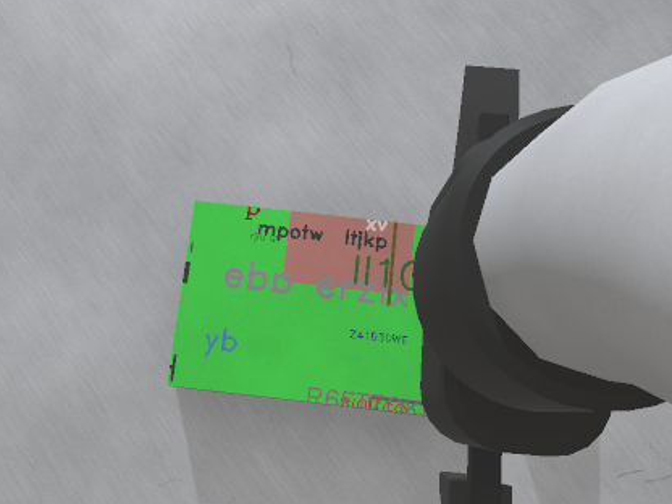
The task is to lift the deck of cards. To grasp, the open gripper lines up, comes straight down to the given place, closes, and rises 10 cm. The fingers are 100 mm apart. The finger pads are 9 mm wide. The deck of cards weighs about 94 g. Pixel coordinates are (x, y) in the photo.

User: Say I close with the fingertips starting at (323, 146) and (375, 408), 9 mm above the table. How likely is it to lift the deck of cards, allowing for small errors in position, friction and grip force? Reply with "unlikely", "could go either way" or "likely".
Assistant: could go either way
